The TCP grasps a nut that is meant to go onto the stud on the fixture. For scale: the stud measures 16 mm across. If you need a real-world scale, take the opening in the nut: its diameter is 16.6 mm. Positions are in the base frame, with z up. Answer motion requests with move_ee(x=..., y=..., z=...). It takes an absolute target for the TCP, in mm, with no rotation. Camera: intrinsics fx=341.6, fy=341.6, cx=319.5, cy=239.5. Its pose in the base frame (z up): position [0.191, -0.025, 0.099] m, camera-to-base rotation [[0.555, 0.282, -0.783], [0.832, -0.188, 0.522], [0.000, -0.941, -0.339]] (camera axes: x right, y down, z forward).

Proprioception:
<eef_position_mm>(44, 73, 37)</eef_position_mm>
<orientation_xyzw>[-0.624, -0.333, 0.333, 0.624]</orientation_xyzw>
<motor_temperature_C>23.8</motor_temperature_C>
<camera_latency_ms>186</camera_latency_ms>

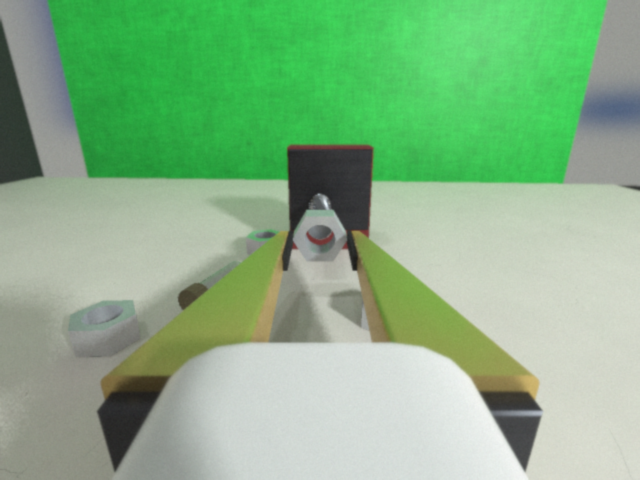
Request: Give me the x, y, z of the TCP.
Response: (44, 73, 37)
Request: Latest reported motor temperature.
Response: 23.8 C
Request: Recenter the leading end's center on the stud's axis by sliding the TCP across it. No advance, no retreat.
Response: move_ee(x=44, y=73, z=37)
